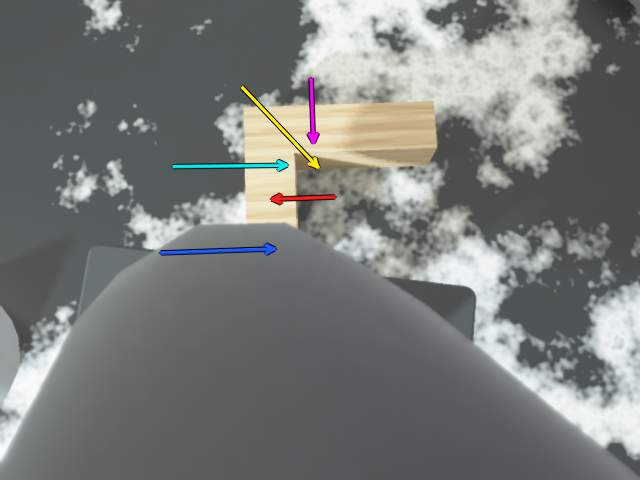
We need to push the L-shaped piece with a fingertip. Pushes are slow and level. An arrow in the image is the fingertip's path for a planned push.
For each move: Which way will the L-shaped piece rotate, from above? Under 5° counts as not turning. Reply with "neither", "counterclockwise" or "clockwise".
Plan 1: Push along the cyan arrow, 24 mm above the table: neither
